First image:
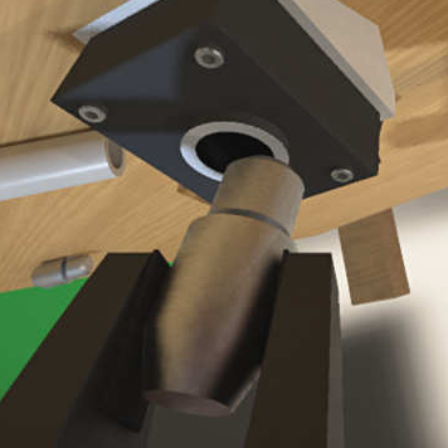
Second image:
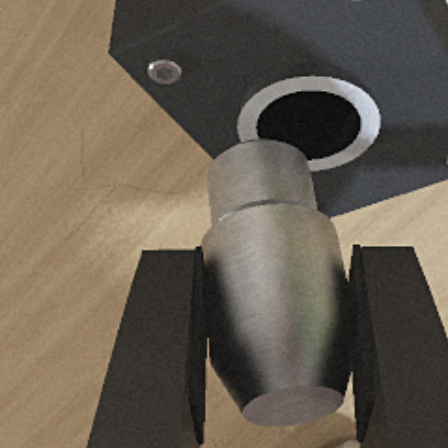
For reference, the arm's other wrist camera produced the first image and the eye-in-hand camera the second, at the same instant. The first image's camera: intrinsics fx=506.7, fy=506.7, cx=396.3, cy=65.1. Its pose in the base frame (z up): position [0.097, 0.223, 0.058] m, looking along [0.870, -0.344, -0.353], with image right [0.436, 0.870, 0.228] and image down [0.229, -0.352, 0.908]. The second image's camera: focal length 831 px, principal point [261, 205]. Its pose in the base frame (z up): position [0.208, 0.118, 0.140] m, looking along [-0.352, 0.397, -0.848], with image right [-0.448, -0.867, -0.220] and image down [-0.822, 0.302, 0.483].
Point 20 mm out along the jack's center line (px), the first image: [208, 255]
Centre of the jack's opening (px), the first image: [235, 155]
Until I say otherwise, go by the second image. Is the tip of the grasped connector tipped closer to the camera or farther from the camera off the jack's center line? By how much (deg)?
Closer, 1°
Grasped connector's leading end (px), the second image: [256, 161]
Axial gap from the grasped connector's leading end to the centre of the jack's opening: 0.50 cm
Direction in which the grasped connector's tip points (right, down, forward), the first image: [0.11, -0.69, 0.72]
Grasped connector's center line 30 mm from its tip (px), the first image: [206, 349]
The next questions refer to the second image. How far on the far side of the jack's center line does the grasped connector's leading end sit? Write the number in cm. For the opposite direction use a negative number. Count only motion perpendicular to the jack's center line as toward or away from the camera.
0.14
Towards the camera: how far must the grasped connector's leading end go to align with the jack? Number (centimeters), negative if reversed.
0.14
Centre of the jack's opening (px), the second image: [308, 126]
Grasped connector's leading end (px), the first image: [268, 172]
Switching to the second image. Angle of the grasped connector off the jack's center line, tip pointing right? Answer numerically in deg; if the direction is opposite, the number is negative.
-6
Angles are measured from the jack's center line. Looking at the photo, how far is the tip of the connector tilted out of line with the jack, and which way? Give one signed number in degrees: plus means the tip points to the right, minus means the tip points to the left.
-6°
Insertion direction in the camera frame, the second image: [-0.01, -0.81, 0.59]
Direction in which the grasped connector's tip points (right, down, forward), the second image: [-0.12, -0.81, 0.58]
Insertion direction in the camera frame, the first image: [0.00, -0.70, 0.72]
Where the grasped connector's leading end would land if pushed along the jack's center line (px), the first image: [273, 150]
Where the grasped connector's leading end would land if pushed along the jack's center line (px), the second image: [255, 135]
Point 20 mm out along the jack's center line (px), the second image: [315, 243]
